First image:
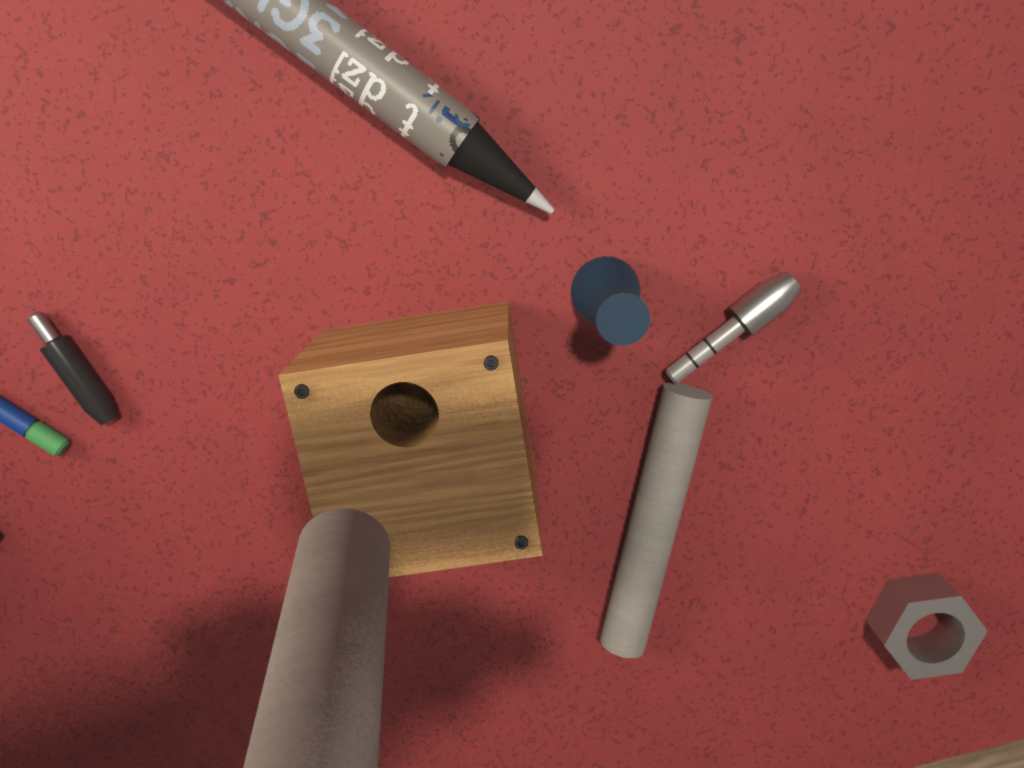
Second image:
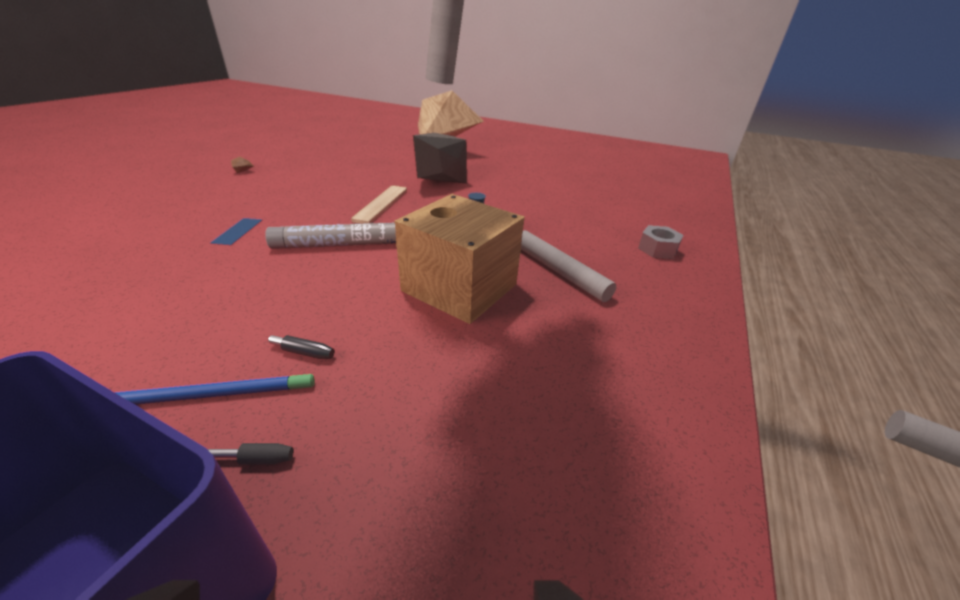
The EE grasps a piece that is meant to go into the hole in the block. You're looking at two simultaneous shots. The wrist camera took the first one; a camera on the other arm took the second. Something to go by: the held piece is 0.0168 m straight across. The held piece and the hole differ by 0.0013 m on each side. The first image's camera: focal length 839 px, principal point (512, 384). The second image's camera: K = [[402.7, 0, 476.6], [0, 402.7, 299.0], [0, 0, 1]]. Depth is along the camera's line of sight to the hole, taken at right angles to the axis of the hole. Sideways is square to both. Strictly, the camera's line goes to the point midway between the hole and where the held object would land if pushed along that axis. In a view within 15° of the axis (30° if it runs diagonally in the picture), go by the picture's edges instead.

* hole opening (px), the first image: (404, 415)
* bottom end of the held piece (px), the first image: (344, 548)
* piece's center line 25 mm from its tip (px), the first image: (331, 635)
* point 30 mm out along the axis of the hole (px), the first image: (389, 453)
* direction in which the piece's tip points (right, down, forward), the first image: [-0.10, -0.37, 0.92]
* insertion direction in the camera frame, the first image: [0.00, -0.28, 0.96]
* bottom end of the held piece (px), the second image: (439, 81)
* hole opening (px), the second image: (443, 212)
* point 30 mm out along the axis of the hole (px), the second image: (443, 171)
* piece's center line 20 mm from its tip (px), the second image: (443, 42)
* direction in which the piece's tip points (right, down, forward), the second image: [-0.18, 0.80, 0.57]
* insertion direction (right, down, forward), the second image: [-0.04, 0.81, 0.59]
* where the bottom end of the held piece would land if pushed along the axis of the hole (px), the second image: (441, 211)
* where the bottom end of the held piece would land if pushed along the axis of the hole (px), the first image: (401, 408)
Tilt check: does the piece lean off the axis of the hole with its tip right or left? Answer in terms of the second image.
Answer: left
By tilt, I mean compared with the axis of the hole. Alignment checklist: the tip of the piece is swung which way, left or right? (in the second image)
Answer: left
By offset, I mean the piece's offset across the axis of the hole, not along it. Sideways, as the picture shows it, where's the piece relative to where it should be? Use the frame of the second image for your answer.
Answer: Too far left
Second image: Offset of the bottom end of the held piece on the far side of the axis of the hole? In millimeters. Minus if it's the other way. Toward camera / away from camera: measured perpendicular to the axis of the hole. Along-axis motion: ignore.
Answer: 0.9
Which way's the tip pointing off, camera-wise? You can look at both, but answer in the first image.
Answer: Toward the camera.
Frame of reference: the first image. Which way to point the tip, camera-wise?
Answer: Away from the camera.
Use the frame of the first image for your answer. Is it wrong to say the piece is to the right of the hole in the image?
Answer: Yes
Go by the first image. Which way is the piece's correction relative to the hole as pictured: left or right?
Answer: Right
